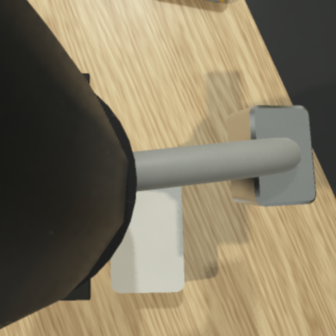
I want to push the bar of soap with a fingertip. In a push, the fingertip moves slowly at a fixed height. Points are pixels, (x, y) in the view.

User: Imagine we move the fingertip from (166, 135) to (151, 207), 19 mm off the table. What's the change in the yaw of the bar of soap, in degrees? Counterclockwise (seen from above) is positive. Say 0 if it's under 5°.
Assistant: 0
